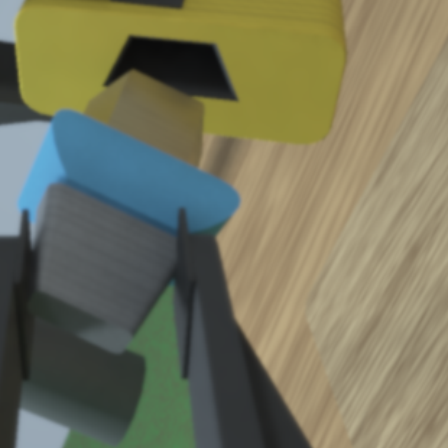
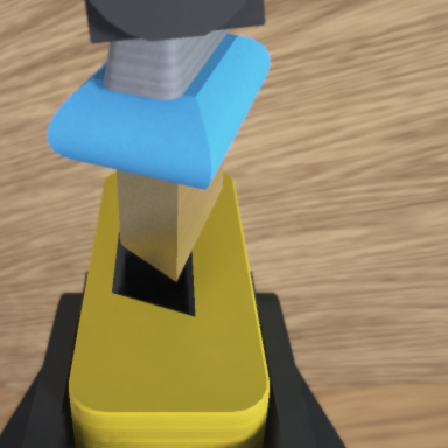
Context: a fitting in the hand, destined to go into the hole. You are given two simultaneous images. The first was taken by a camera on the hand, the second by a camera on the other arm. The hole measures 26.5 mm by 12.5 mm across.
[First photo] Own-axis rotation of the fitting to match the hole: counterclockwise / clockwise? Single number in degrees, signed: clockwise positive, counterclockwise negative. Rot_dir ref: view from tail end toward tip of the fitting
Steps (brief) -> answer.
Across its tip, its midline runs from x=104, y=79 to x=210, y=129
Matched to the hole, that would run from x=101, y=94 to x=215, y=115
So it's rolled about 20° clockwise
Answer: -20
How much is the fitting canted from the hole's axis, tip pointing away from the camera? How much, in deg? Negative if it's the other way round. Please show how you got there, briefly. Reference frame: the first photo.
If it were straight, the fitting would be seen about 41° from end-on
It's seen about 42° from end-on
Its tail end leans 42 - 41 = 1° away from the camera, so its tip points towards the camera
Answer: -1
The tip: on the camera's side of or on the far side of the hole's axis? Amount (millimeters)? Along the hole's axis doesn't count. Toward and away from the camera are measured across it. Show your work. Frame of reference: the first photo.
The first photo: tip at x=157, y=104, hole at x=170, y=67
The second photo: tip at x=169, y=226, hole at x=154, y=260
Let g be the gap along the axis, d the offset away from the first photo's camera, and s the offset to the right in the first photo
s ≈ -1.1 mm
In the first photo it looks 7.9 mm out along the axis: 0.61 g + 0.79 d = 7.9
In the second photo it looks 5.9 mm out along the axis: 0.77 g - 0.1 d + 0.62 s = 5.9
Solving: g = 8.9 mm, d = 3.1 mm
Answer: 3.1 mm to the far side
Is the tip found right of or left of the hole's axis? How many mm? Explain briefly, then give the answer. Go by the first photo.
Tip at x=157, y=104, hole at x=170, y=67
Gap along the axis ≈ 9.0 mm
Pushed straight in, it lands at x=163, y=77
Its miss has a component of 5.3 px left
Scale that way ≈ 4.8 px/mm
Offset = 5.3 / 4.8 = 1.1 mm
Answer: 1.1 mm left
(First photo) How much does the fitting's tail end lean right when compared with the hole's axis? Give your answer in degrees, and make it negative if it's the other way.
-5
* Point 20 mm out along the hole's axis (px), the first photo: x=157, y=131
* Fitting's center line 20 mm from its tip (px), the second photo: x=170, y=132
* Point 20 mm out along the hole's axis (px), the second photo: x=152, y=169
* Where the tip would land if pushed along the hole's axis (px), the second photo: x=169, y=265
